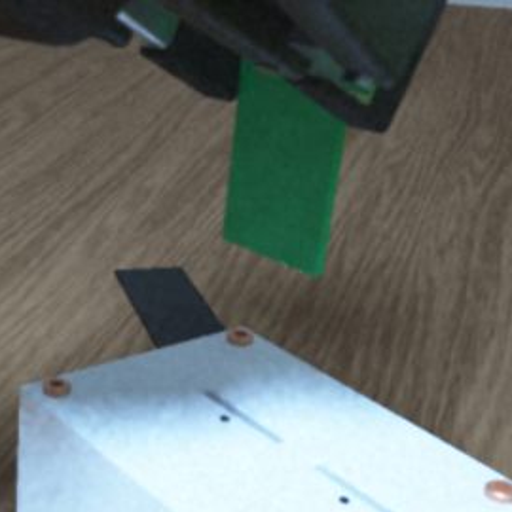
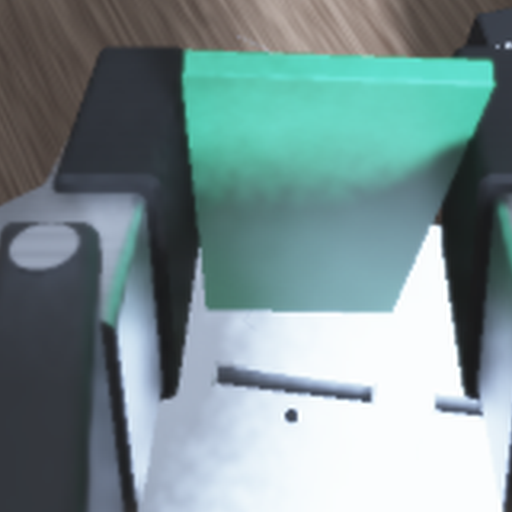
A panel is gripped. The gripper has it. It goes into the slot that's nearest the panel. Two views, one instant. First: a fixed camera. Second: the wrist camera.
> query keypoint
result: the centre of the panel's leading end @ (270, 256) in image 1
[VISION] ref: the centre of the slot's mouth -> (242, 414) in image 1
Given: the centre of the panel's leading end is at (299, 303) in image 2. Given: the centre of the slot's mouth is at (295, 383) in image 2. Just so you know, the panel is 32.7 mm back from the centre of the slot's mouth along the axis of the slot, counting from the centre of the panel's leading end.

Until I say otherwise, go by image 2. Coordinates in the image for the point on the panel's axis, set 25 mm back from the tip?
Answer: (310, 237)

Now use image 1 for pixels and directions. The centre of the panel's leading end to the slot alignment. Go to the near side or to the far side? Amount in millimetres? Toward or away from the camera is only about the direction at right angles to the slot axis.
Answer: 2 mm to the near side

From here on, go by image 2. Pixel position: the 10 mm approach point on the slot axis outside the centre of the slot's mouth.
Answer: (298, 367)

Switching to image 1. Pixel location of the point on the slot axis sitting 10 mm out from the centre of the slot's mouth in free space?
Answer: (249, 369)

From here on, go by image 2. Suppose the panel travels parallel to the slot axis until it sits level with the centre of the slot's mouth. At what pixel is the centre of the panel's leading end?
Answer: (289, 367)

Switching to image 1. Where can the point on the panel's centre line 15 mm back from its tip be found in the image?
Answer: (281, 177)

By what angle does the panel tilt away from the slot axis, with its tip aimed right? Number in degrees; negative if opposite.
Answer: 0

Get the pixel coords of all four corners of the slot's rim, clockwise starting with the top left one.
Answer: (200, 391), (210, 388), (287, 439), (277, 442)

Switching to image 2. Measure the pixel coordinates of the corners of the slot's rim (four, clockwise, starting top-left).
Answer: (218, 364), (373, 384), (372, 402), (215, 382)

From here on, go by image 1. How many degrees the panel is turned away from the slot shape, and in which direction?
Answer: 6° counterclockwise

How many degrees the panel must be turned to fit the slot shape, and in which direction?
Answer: 6° clockwise

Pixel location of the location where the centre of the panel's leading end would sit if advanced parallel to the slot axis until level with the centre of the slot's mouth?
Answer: (247, 409)

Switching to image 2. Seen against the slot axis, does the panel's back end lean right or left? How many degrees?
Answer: 0 degrees

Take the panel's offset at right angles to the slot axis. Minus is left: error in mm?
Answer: -1 mm

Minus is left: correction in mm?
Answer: 1 mm
